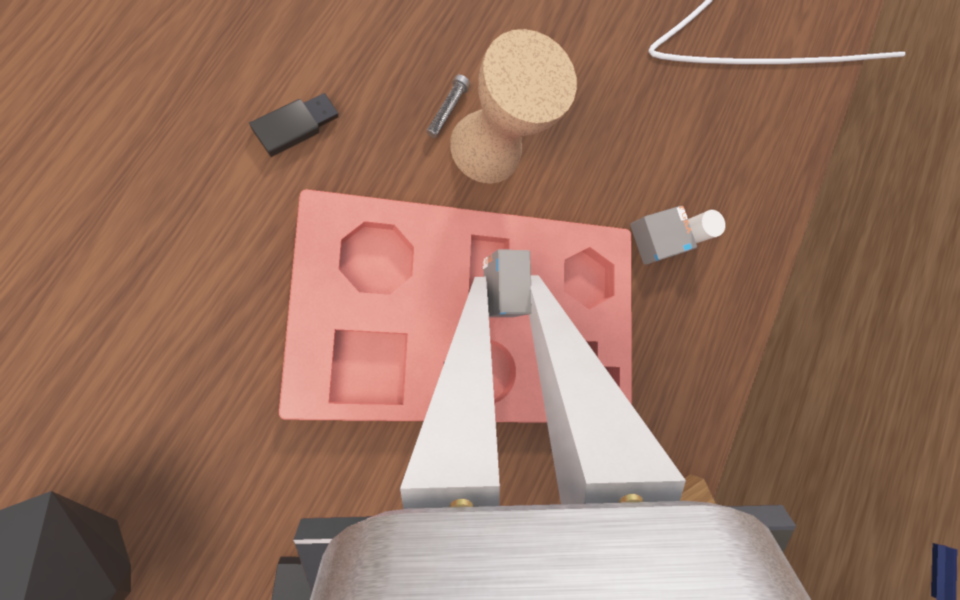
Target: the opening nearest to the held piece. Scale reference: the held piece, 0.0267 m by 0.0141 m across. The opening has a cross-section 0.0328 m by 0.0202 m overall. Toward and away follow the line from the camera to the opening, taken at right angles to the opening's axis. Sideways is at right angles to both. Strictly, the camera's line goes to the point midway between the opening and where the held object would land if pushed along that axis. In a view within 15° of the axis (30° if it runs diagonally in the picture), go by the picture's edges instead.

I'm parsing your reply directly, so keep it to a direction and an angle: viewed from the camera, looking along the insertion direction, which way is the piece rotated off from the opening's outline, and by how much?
counterclockwise 4°
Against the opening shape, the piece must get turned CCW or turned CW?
CW
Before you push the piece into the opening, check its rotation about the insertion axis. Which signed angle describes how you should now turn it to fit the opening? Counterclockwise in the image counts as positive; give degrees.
-4°
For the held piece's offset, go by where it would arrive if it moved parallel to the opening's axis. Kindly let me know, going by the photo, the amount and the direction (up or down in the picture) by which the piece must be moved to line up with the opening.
Up, 10.6 mm
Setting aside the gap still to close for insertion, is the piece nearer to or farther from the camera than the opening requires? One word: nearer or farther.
nearer
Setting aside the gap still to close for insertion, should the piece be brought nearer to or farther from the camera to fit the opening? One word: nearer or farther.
farther
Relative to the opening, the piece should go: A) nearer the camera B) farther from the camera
B
